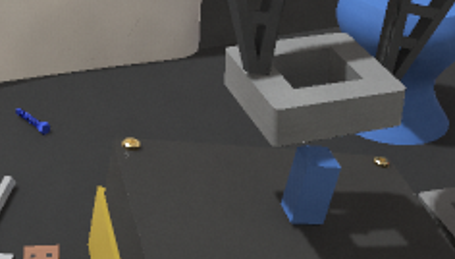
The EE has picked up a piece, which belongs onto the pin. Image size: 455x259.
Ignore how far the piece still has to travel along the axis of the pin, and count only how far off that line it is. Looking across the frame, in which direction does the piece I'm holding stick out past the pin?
To the left.
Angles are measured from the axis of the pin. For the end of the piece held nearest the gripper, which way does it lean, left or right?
left
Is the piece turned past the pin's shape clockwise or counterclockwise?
counterclockwise
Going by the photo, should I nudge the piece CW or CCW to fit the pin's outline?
Nudge it 6° CW.
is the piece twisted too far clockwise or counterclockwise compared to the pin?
counterclockwise
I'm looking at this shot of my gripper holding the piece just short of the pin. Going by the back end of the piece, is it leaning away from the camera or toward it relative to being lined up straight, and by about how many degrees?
Toward the camera, 6°
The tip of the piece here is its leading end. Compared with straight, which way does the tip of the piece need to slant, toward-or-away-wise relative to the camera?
Toward the camera
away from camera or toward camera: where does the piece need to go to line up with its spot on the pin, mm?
away from camera, 2.5 mm
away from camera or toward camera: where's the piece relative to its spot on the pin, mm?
toward camera, 2.5 mm
